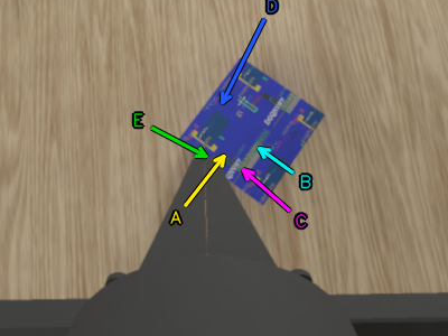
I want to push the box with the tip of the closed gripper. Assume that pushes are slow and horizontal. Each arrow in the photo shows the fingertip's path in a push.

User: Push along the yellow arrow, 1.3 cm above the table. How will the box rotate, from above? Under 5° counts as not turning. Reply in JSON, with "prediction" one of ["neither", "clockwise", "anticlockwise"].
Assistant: {"prediction": "neither"}
